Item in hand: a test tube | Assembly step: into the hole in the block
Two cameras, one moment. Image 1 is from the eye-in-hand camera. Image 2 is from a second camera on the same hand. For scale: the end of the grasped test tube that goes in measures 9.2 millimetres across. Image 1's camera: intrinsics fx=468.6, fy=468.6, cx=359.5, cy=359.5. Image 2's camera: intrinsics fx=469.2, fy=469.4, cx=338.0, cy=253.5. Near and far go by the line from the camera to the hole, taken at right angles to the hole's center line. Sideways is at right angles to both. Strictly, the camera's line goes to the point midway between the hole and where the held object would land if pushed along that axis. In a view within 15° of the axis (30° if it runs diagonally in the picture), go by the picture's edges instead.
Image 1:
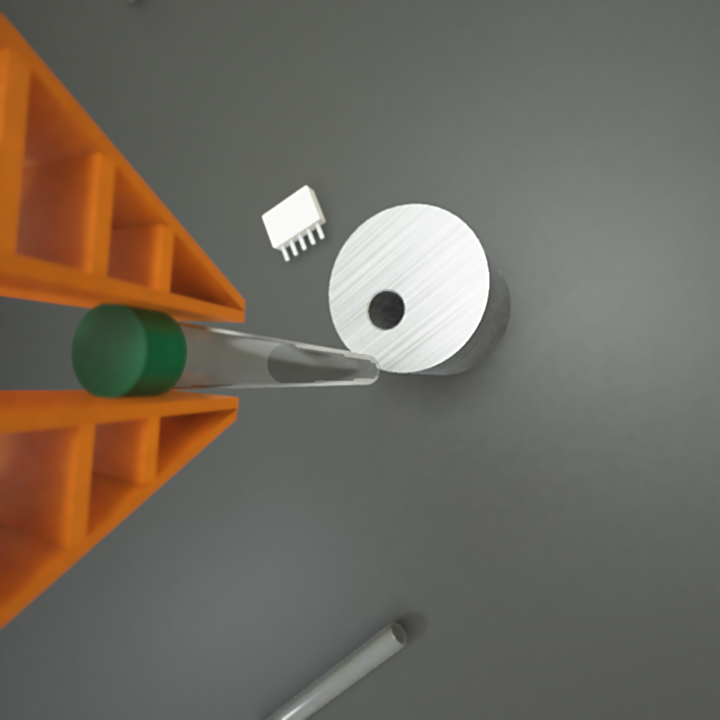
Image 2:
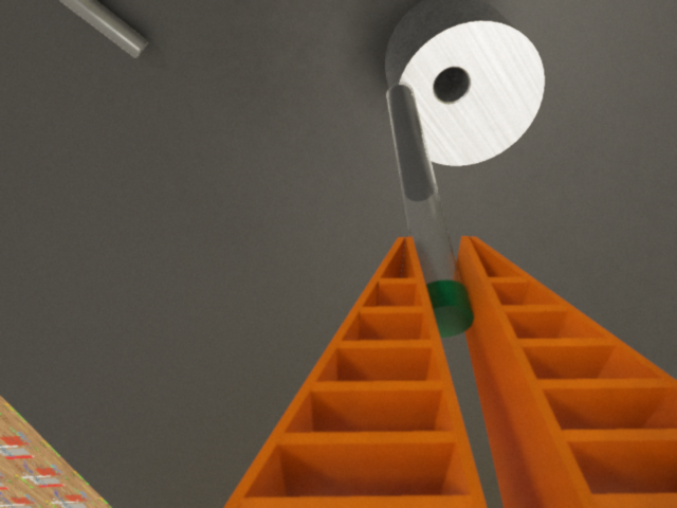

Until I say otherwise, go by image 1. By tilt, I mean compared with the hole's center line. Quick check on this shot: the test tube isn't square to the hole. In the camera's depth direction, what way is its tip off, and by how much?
Away from the camera, 6°
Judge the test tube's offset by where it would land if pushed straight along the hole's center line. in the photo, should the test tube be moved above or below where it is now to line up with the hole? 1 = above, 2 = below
1
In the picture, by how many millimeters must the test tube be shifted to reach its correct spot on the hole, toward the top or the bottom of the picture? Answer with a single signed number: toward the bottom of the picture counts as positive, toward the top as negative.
-19.4 mm
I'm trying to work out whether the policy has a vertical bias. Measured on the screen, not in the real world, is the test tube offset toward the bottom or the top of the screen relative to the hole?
Bottom
